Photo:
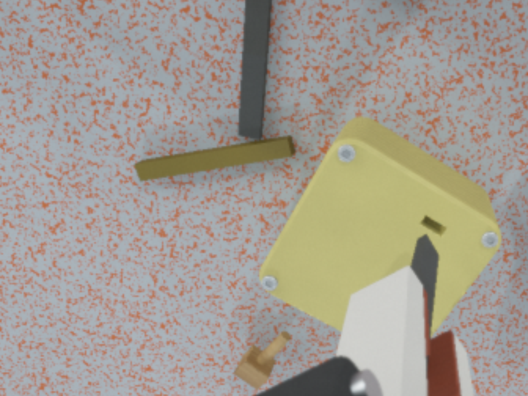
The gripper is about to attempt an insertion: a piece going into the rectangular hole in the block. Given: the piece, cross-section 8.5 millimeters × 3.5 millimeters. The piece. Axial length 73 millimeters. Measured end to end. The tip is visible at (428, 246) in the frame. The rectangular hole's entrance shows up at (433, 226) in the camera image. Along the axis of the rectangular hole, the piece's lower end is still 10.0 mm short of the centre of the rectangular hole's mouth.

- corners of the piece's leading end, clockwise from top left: (417, 238), (426, 233), (439, 255), (429, 260)
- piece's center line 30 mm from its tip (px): (422, 282)
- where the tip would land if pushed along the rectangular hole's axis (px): (428, 234)
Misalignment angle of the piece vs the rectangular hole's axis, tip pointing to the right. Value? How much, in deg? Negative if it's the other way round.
3
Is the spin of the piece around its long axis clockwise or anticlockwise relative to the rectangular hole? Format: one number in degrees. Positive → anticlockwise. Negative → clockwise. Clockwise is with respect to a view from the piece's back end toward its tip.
-28
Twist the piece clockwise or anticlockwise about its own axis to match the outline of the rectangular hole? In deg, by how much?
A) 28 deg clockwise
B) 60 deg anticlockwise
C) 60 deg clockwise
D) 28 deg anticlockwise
D
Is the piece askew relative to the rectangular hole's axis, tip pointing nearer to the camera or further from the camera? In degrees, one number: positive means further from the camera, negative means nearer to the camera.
6
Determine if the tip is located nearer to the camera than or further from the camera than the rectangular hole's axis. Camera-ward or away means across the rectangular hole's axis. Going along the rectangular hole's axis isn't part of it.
further
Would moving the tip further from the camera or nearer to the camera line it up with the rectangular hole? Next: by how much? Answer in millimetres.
nearer, 3 mm
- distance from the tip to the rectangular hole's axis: 4 mm
